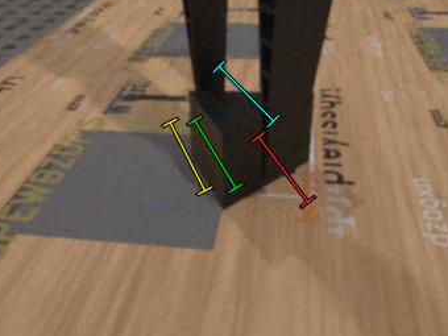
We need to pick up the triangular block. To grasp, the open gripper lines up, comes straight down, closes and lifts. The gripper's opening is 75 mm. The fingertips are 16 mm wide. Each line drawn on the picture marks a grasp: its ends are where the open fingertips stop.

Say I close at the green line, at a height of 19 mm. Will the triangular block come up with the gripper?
Yes
